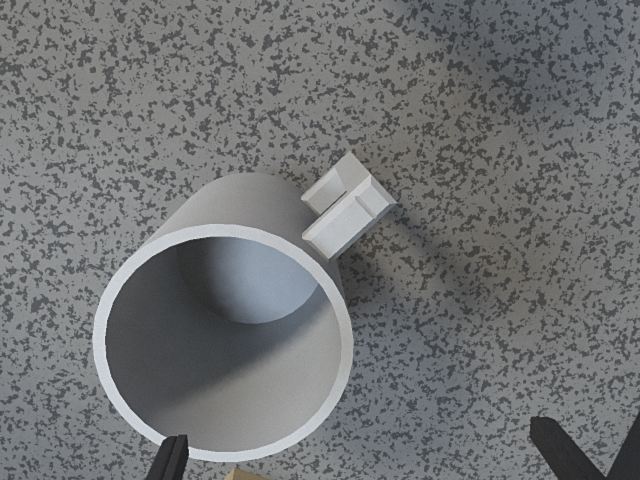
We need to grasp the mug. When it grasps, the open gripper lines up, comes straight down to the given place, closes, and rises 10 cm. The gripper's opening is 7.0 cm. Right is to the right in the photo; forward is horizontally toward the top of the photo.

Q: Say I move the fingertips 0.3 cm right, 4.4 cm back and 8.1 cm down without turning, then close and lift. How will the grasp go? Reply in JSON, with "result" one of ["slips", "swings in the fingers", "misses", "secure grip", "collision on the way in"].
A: {"result": "misses"}

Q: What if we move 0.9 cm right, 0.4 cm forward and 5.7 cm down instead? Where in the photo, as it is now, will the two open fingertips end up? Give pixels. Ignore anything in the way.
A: (253, 315) and (484, 304)

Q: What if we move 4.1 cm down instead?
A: (216, 353) and (470, 340)

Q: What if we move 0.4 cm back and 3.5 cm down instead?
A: (214, 377) and (475, 364)
